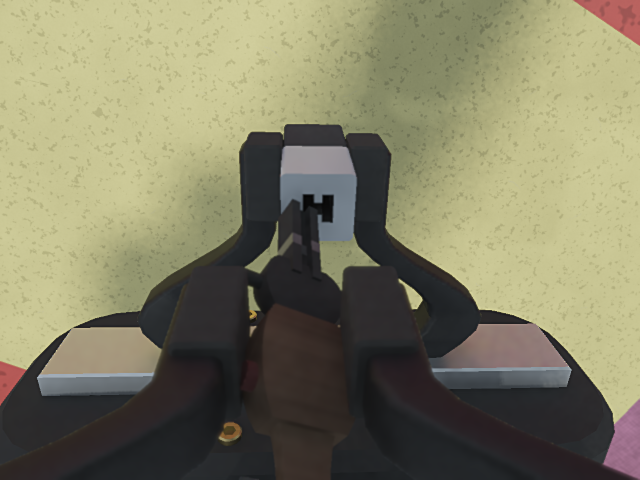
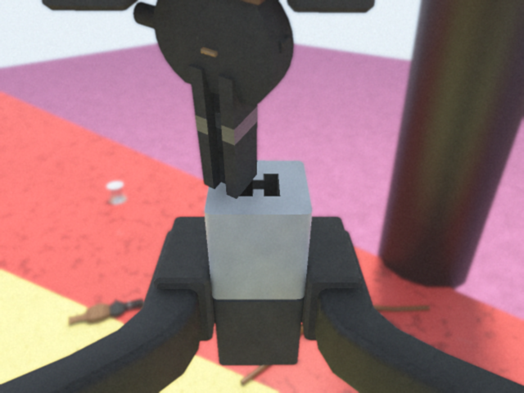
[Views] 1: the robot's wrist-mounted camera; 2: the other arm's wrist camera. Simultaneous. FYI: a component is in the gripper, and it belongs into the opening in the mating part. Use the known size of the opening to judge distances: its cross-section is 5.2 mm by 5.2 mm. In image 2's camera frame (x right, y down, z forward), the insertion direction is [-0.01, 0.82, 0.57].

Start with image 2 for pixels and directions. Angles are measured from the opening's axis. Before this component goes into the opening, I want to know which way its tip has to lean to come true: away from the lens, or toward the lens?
Toward the lens

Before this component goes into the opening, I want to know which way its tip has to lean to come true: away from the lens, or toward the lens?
Toward the lens

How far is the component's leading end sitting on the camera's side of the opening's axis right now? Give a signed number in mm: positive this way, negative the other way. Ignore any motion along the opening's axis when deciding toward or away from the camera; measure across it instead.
0

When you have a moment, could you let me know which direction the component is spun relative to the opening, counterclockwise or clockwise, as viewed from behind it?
Clockwise

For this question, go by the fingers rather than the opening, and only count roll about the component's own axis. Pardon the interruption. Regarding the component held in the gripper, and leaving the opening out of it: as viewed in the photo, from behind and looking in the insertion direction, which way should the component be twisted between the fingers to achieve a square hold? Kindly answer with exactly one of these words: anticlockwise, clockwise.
anticlockwise
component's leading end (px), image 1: [297, 213]
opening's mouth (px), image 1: [317, 208]
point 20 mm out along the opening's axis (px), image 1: [323, 271]
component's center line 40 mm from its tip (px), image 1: [302, 441]
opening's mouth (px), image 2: [258, 184]
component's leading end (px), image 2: [230, 180]
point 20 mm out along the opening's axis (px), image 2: [258, 17]
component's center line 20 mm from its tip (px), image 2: [221, 24]
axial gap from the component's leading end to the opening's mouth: 1 mm
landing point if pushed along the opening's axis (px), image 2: [231, 186]
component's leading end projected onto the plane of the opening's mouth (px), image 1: [297, 211]
